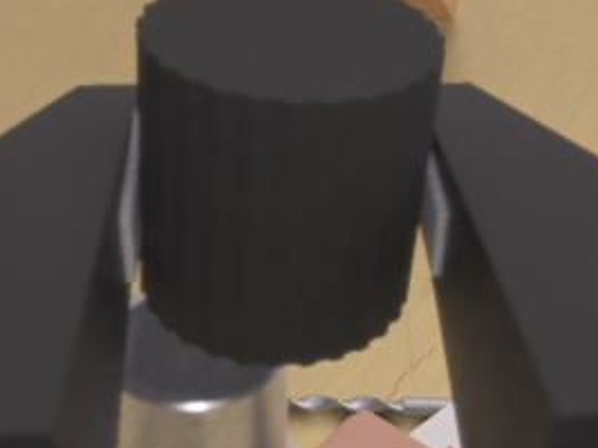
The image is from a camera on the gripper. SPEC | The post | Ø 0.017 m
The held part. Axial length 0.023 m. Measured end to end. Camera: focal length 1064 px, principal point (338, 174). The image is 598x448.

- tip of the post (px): (194, 336)
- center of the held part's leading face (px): (275, 276)
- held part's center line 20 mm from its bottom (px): (289, 70)
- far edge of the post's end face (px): (197, 275)
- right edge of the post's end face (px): (290, 335)
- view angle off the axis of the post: 47 degrees
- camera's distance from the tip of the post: 9.6 cm
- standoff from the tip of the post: 5.6 mm
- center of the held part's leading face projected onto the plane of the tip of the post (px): (273, 324)
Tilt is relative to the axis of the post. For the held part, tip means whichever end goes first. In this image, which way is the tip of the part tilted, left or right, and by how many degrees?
Left, 2 degrees
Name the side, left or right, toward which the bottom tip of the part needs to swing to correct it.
right
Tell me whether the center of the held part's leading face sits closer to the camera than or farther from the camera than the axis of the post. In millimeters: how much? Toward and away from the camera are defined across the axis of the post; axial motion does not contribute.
farther, 1.4 mm
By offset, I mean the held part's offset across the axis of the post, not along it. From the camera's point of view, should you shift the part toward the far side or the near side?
The near side
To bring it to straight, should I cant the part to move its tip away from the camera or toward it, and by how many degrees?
Tip away from the camera, 2°
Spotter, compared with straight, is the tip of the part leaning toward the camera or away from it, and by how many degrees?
Toward the camera, 2°
